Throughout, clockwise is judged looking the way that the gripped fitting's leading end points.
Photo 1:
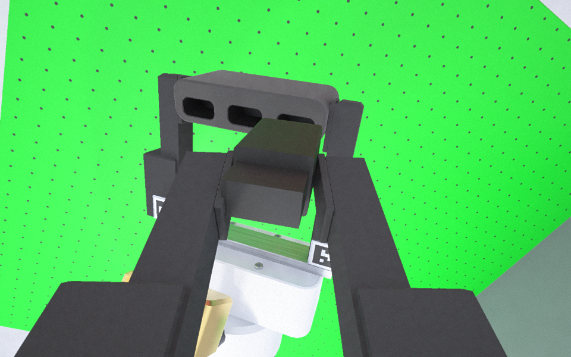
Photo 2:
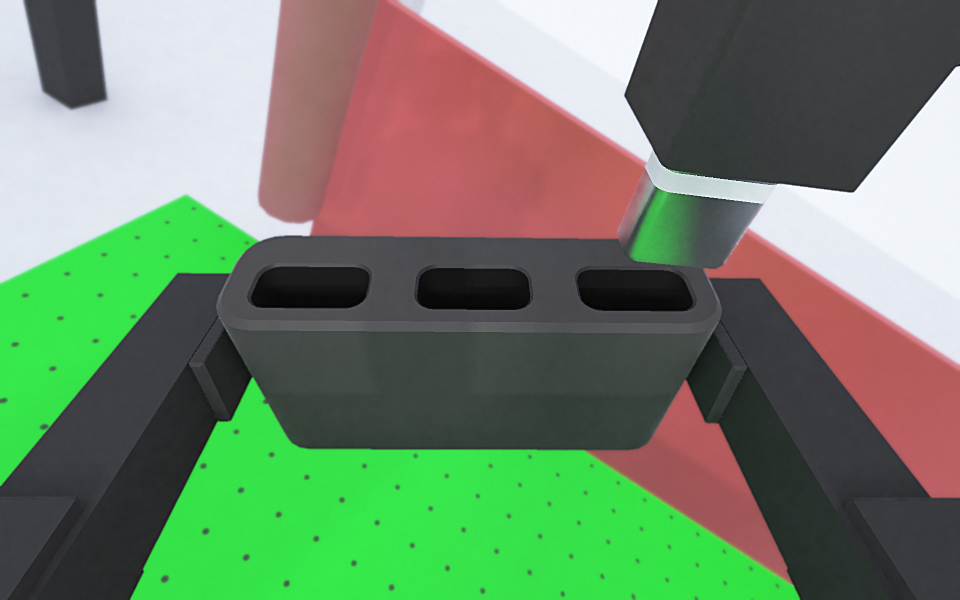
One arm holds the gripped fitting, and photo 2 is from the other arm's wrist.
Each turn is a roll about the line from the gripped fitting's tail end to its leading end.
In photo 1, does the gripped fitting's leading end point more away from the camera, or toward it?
Away

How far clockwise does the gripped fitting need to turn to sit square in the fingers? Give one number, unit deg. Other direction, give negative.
-1.7

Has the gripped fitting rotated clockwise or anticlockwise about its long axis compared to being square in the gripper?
Clockwise
